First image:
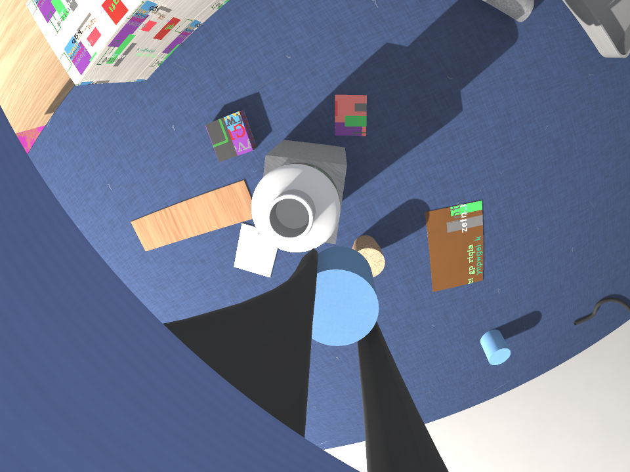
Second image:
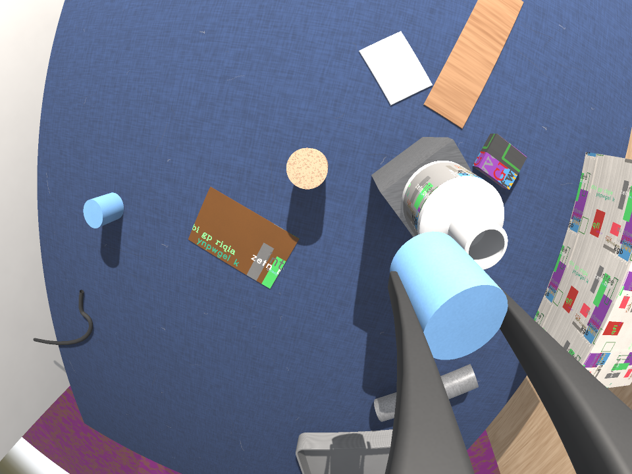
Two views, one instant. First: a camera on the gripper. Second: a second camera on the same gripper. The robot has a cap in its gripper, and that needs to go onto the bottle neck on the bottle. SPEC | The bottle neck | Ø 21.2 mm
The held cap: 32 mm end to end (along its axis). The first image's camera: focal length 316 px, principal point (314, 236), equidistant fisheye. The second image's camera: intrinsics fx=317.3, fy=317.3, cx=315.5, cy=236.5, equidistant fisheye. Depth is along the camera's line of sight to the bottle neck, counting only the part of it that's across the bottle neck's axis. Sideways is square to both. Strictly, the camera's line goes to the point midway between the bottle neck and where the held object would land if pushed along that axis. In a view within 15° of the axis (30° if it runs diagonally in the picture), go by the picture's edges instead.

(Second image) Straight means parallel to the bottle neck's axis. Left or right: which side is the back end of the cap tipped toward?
Right
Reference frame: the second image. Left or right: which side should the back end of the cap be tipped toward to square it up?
Left
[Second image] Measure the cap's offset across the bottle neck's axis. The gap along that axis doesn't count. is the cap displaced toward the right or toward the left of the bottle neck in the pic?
toward the left
